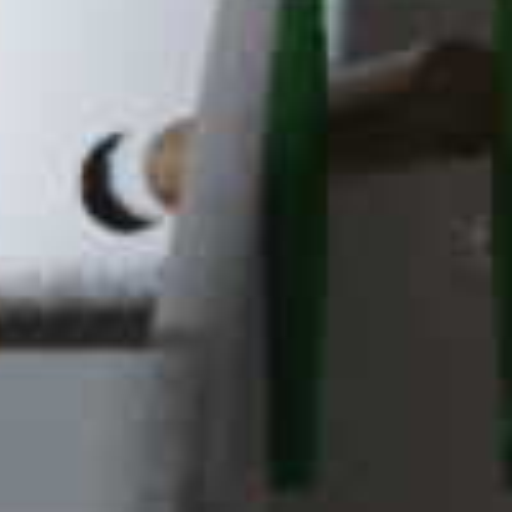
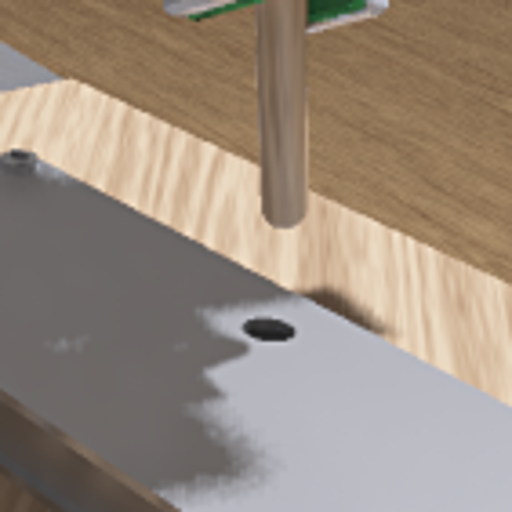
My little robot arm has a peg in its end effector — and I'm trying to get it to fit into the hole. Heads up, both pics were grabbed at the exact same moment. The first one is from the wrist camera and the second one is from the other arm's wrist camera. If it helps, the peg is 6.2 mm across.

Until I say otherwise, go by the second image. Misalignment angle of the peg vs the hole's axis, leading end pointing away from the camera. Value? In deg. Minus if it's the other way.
17
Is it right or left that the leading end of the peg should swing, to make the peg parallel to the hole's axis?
Left
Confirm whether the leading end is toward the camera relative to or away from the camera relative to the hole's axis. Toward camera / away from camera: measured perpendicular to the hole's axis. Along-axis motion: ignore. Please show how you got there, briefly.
Leading end at (285,224), hole at (268,329)
Gap along the axis ≈ 16.6 mm
Pushed straight in, it lands at (268,337)
Its miss has a component of 7.6 px toward the camera
Scale that way ≈ 3.13 px/mm
Offset = 7.6 / 3.13 = 2.4 mm
Final answer: Toward
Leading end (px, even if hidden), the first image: (172,171)
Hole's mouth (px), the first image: (129,181)
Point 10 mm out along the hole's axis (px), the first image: (143,194)
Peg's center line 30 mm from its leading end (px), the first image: (380,118)
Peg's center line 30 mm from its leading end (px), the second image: (280,23)
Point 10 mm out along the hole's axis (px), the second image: (278,262)
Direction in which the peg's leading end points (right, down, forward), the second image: [0.11, 0.62, 0.78]
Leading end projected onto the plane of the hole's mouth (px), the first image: (147,152)
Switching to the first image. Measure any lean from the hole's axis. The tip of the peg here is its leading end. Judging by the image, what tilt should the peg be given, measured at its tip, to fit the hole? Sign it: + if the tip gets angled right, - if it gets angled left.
16°
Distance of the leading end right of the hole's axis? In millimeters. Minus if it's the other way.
1.2
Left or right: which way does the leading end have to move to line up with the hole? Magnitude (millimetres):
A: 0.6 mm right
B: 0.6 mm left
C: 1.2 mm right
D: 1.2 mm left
D
